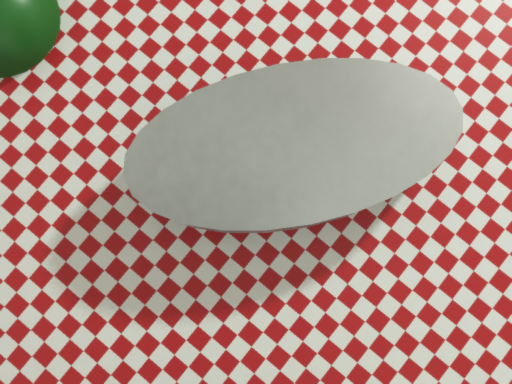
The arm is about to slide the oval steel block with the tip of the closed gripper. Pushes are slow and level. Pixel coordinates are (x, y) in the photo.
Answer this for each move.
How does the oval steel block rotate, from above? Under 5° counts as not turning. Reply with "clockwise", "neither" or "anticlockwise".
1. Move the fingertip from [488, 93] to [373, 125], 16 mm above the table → neither
